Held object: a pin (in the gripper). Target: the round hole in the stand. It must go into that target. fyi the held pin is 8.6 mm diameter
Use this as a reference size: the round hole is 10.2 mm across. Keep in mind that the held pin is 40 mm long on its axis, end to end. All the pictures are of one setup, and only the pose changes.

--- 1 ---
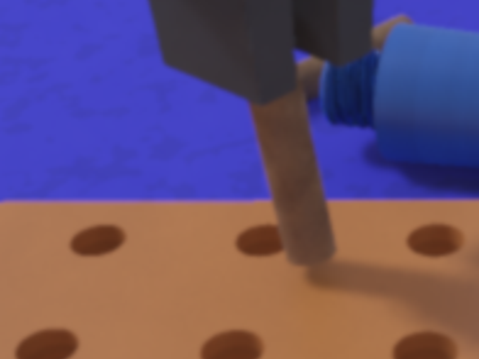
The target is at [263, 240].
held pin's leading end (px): [311, 253]

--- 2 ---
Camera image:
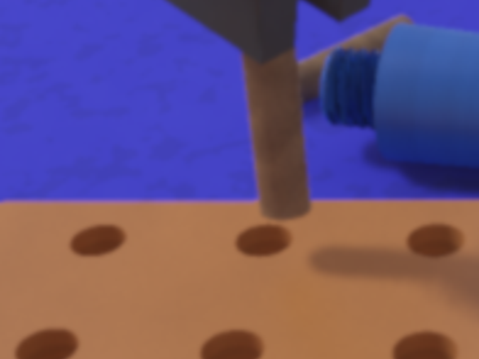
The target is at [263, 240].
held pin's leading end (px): [285, 210]

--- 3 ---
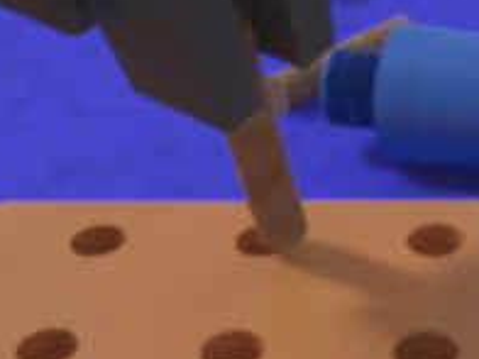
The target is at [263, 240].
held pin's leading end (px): [283, 230]

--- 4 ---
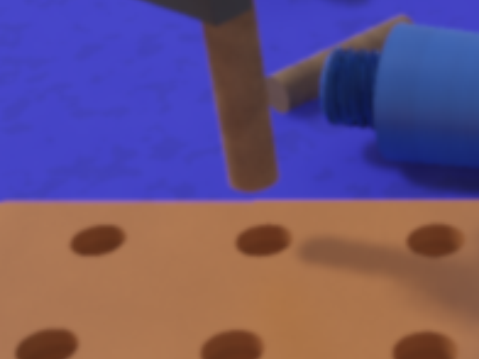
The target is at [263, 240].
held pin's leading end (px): [254, 179]

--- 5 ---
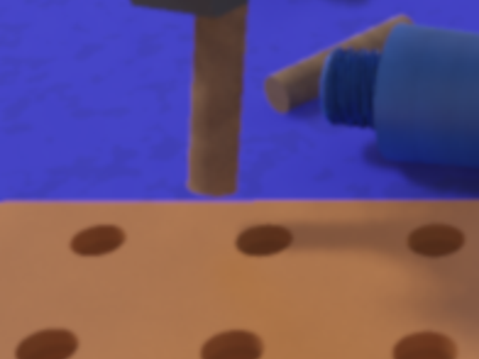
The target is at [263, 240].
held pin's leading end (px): [212, 188]

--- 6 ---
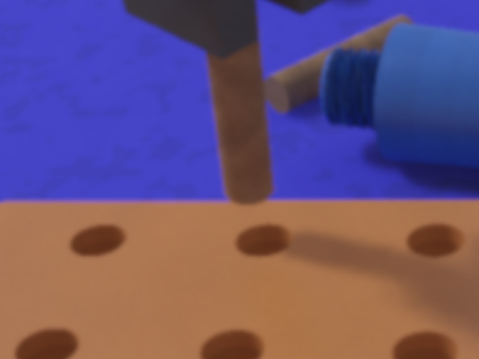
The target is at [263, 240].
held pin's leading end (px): [249, 189]

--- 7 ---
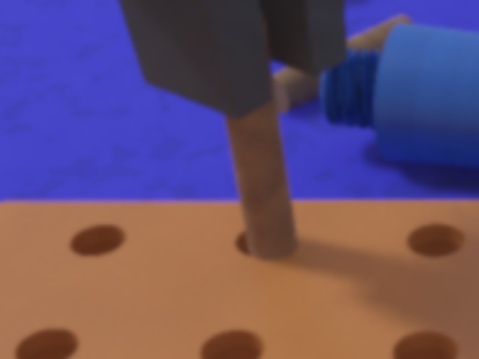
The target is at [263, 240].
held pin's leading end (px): [273, 246]

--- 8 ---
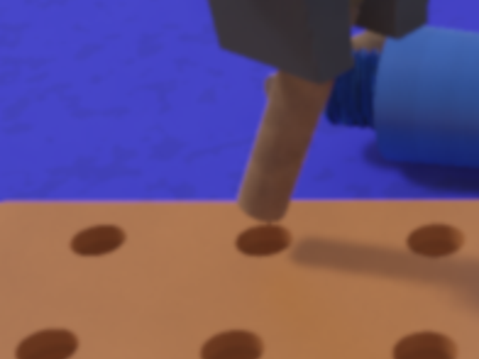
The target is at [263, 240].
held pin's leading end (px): [261, 205]
